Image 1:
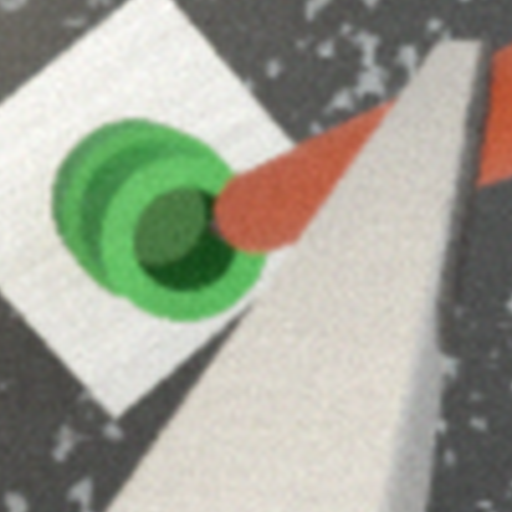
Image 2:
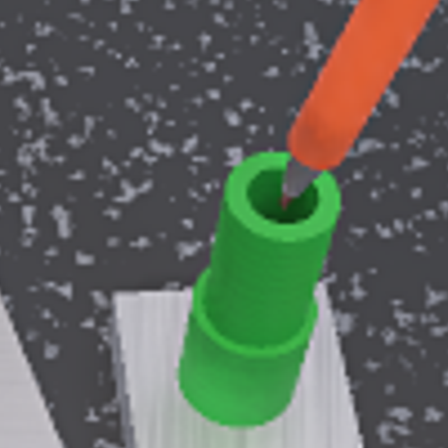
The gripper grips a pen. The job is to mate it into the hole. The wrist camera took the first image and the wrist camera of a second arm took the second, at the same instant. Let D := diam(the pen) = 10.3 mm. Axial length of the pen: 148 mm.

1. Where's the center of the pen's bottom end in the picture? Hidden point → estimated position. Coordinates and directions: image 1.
(214, 228)
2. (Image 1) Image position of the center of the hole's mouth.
(186, 239)
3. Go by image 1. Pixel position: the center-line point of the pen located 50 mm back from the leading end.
(319, 187)
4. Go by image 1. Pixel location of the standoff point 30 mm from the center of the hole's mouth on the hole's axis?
(218, 264)
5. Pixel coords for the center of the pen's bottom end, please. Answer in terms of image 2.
(282, 205)
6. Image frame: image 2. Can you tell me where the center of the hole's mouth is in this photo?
(282, 195)
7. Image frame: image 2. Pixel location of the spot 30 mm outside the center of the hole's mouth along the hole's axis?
(310, 88)
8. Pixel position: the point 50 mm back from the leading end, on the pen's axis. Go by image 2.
(364, 60)
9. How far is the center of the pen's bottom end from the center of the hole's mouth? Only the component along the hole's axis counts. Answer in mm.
2 mm
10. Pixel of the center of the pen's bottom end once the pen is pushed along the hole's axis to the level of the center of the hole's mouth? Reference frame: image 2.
(281, 210)
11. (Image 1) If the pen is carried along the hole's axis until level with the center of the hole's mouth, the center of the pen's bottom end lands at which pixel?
(212, 227)
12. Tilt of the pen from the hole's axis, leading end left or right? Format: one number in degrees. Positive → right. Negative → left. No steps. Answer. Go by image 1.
-5.5
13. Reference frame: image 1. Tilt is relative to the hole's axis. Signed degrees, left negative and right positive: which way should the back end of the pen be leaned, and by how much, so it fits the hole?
-5.5°
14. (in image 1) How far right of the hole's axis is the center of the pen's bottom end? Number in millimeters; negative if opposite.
3
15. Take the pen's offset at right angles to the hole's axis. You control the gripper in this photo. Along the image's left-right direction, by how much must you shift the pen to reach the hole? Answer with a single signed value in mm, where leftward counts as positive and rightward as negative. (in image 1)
+3 mm
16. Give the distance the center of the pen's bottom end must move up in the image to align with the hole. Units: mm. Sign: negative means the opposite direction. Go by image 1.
-1
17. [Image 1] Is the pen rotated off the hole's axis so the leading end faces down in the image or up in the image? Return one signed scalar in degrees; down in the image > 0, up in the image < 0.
10.1
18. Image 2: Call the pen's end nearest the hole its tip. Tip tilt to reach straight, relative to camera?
8.5° toward the camera.
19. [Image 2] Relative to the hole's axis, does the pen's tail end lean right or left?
Right
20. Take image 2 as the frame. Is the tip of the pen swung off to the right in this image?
No.
